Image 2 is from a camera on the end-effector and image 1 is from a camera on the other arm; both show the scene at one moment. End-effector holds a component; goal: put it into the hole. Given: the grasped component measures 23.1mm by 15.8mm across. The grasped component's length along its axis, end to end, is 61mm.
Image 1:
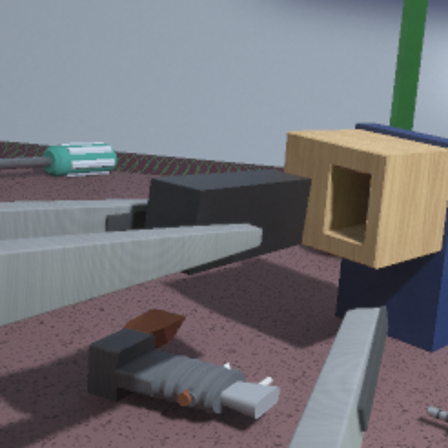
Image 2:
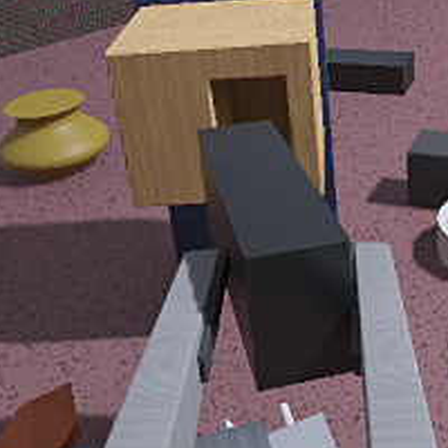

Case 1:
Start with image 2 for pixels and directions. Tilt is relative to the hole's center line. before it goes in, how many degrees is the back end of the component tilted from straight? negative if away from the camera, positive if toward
+9°

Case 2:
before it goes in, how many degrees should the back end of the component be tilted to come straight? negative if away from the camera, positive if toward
-9°

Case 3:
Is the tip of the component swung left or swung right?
It's swung left.

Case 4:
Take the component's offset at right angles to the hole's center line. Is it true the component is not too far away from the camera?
Yes

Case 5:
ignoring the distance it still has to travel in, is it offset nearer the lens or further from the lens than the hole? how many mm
nearer the lens, 2.4 mm

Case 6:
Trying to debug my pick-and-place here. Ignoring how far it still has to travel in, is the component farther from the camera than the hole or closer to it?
Closer

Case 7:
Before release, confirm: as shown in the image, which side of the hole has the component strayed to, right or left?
Left

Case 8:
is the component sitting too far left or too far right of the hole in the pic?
too far left
